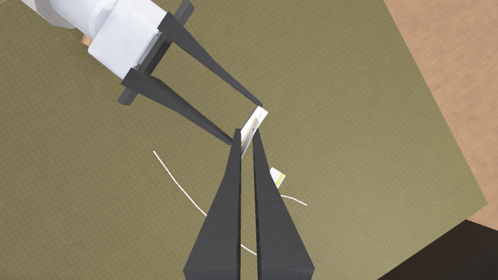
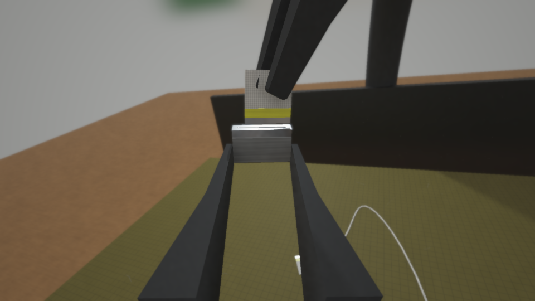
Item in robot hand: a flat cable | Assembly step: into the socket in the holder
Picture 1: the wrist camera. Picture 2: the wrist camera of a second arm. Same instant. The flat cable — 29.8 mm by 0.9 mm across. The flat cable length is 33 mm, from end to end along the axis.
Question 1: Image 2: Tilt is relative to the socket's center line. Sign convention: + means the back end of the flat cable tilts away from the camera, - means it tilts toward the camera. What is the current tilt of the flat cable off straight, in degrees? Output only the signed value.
+3

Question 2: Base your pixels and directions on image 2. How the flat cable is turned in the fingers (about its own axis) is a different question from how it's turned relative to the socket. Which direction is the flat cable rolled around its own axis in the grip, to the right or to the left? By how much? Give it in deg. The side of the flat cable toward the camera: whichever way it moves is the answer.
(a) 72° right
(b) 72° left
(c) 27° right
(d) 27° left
d

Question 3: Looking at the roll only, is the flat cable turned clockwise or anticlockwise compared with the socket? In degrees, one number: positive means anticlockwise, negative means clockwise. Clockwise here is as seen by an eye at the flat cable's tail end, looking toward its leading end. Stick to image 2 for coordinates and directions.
9

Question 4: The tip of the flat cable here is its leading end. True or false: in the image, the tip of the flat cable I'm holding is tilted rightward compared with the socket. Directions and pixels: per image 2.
False

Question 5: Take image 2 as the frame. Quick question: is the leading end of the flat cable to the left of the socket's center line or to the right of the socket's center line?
Right

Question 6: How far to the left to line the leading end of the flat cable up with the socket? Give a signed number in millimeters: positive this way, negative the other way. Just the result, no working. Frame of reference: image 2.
3.9
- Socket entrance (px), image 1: [249, 128]
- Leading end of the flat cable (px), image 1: [247, 132]
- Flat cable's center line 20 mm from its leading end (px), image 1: [248, 138]
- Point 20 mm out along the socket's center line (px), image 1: [250, 131]
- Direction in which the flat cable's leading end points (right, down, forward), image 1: [-0.06, -0.22, 0.97]
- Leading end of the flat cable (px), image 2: [267, 123]
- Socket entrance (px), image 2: [261, 127]
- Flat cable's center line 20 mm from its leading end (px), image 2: [268, 92]
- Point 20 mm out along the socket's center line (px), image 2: [261, 96]
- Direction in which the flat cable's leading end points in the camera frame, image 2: [-0.03, 0.93, 0.36]
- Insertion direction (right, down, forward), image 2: [0.00, 0.91, 0.41]
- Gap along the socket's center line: 2.5 mm
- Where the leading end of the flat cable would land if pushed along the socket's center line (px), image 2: [267, 127]
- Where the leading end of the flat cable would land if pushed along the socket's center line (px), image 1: [246, 132]
